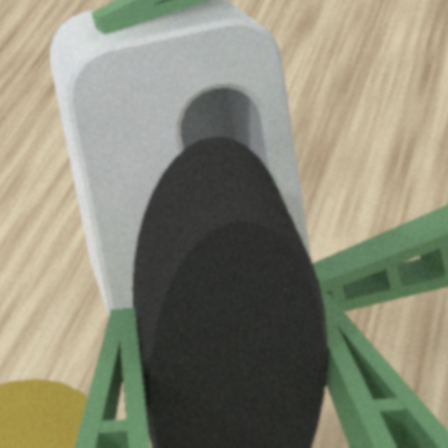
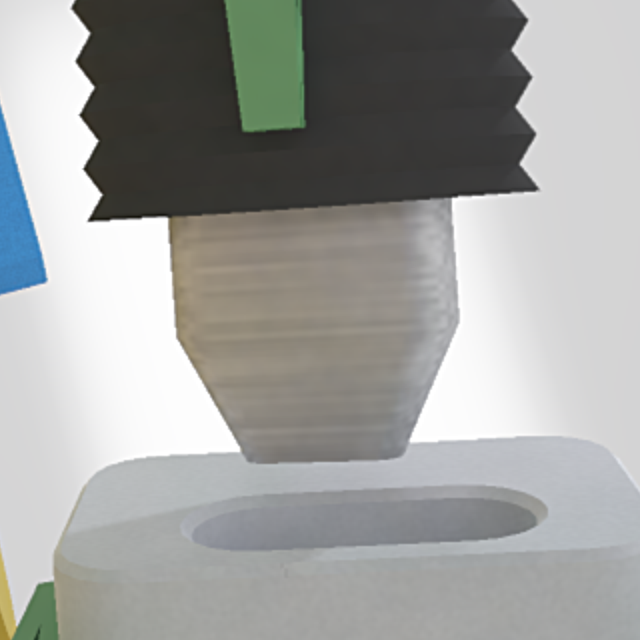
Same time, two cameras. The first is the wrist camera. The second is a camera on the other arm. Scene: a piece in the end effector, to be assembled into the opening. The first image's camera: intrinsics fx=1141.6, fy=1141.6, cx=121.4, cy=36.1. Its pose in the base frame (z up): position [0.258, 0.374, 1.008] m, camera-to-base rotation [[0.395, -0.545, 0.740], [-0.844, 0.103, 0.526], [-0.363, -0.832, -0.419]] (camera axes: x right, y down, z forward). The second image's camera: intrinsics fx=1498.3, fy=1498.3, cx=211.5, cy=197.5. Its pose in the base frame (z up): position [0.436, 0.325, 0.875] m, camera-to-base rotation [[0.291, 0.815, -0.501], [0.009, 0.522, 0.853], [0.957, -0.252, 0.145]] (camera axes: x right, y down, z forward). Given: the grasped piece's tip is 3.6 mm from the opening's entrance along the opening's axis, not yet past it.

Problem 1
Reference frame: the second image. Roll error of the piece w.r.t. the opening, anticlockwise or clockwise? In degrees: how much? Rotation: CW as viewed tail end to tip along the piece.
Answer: clockwise, 10°
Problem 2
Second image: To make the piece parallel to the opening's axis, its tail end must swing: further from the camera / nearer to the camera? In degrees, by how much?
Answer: nearer, 7°
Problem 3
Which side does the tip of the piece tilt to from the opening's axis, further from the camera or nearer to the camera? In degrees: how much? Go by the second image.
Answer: nearer, 7°
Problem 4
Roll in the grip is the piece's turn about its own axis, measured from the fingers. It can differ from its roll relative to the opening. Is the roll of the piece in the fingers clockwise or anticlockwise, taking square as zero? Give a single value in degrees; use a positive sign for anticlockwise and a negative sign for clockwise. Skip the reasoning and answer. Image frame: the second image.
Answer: -4
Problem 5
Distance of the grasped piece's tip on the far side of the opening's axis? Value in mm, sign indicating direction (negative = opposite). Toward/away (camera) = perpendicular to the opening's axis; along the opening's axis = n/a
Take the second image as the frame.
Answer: 7.5
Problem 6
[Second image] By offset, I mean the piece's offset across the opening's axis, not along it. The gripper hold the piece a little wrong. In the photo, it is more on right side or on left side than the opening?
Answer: Left side
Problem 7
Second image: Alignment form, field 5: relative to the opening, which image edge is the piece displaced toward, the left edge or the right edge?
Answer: Left edge
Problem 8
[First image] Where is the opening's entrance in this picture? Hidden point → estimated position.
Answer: [231, 181]
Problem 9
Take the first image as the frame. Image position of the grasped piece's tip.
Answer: [195, 217]
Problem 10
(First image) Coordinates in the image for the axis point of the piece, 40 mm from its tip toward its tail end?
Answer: [227, 340]
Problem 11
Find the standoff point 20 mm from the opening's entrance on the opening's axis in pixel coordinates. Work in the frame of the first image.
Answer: [264, 226]
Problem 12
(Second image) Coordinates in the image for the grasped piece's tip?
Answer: [324, 457]
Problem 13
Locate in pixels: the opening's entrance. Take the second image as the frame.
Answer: [362, 516]
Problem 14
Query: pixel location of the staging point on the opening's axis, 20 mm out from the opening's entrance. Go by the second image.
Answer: [349, 308]
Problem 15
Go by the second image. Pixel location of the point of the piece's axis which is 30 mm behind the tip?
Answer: [303, 156]
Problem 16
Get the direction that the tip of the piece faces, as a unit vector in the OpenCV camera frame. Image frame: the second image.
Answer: [0.07, 1.00, 0.00]
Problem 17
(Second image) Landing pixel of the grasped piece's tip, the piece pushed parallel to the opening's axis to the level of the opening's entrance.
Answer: [326, 492]
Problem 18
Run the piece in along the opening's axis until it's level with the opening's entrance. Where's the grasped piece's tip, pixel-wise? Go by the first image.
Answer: [190, 209]
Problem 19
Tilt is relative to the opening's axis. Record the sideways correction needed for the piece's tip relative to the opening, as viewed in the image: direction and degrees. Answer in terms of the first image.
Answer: Left, 7°
